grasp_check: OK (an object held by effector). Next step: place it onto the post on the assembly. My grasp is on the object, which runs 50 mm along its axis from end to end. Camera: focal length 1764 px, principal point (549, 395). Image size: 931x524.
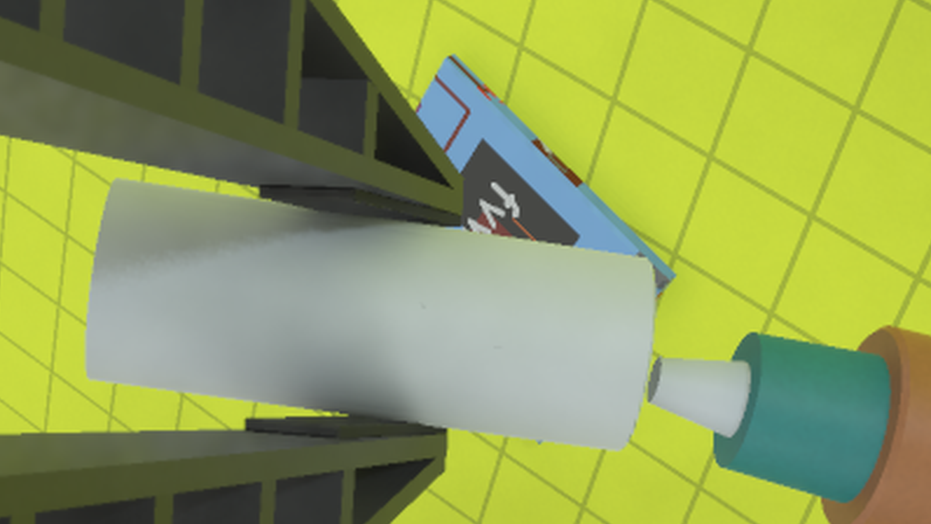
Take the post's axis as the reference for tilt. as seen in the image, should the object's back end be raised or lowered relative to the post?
it should be raised.

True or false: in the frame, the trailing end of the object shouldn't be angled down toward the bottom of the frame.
True

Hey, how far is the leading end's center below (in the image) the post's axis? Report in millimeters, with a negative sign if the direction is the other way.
-2

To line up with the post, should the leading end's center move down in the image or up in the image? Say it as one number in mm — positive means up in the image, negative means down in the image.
-2

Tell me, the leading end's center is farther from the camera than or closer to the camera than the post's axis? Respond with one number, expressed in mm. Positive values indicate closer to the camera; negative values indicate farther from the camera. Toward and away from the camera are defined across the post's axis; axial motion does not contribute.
2

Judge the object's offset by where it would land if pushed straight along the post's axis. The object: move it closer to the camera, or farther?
Farther

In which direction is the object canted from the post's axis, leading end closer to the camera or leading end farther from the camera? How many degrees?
1 degree closer

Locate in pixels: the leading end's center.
(633, 354)

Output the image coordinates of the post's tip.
(653, 379)

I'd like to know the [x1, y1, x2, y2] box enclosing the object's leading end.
[612, 258, 656, 451]

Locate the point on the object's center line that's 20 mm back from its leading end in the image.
(426, 325)

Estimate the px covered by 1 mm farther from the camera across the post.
2.3

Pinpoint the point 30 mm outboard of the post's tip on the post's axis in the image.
(352, 308)

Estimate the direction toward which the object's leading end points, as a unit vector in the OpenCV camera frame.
[0.98, 0.14, 0.14]

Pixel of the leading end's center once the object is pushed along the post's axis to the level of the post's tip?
(663, 362)

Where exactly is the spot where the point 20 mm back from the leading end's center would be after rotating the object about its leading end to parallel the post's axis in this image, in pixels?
(430, 306)
